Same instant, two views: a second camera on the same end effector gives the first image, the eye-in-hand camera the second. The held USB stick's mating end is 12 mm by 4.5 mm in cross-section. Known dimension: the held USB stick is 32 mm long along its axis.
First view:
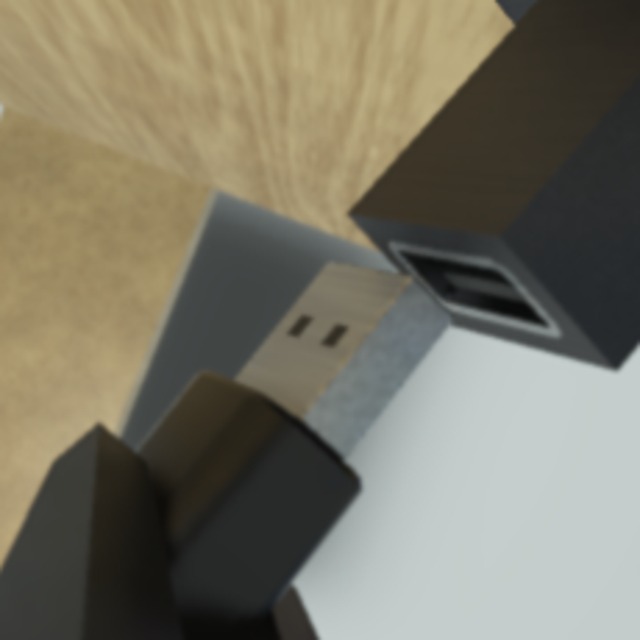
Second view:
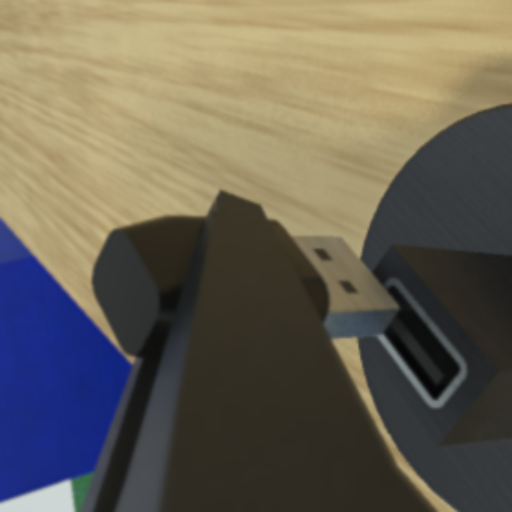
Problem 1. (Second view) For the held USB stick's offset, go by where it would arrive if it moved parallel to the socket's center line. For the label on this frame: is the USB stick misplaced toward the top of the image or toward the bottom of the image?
Top
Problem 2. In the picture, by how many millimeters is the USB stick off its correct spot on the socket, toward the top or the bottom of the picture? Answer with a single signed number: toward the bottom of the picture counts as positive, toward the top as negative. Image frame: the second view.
-6.0 mm
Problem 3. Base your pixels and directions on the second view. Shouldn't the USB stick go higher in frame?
No
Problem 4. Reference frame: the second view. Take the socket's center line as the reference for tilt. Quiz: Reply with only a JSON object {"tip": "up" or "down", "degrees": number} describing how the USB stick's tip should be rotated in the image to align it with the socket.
{"tip": "down", "degrees": 3}
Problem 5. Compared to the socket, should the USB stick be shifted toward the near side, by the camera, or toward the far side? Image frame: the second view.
Toward the near side, 6.3 mm.
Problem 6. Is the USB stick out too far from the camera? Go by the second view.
Yes
